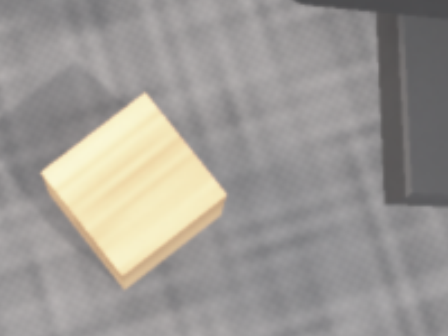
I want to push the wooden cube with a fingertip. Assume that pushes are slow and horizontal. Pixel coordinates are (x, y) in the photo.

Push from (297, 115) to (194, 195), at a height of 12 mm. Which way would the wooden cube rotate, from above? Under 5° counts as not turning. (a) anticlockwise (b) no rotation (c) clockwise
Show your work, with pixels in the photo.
In the photo, it goes mostly left.
The center of mass is at (134, 194).
The push's line passes below the center of mass.
Pushing left, below the center of mass, turns it clockwise.
Answer: c
